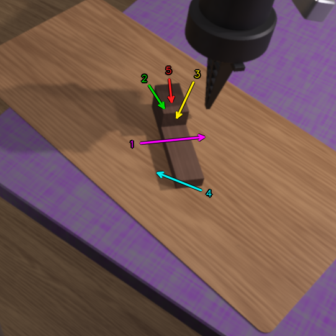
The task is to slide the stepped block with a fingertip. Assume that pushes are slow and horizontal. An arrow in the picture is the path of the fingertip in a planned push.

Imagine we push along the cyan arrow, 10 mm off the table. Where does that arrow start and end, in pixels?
From (201, 190) to (157, 172)

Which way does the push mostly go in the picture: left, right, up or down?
left

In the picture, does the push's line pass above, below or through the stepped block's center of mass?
Below it

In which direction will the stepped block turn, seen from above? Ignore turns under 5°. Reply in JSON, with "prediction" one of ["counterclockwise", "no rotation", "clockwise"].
{"prediction": "clockwise"}
